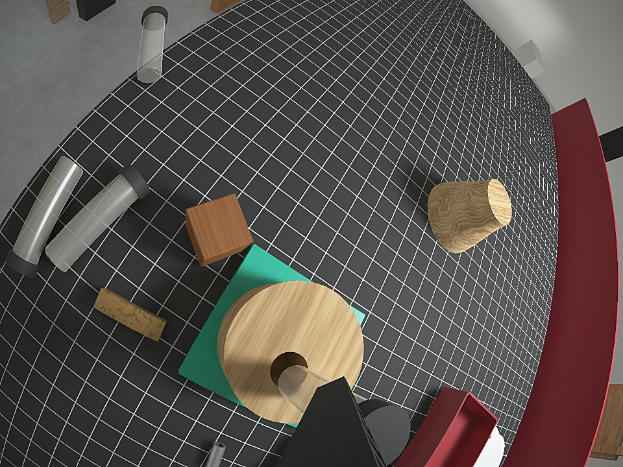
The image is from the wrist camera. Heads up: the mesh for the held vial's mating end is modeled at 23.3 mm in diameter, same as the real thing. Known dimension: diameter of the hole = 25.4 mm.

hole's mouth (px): [289, 370]
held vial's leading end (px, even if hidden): [295, 382]
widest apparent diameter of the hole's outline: 39 px
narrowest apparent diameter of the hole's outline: 36 px
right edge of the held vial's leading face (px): [310, 380]
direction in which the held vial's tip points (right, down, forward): [-0.41, 0.19, 0.89]
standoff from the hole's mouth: 3.6 mm
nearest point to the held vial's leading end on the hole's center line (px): [291, 372]
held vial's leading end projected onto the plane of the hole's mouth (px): [293, 380]
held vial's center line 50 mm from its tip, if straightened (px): [332, 408]

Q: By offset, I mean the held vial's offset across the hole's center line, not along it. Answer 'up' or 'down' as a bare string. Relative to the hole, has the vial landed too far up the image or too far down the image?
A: down

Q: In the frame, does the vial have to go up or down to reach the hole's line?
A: It has to go up in the frame.

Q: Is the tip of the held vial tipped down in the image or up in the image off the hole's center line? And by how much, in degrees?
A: 0.0°

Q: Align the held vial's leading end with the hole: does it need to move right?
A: no

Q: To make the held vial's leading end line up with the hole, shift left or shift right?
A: left
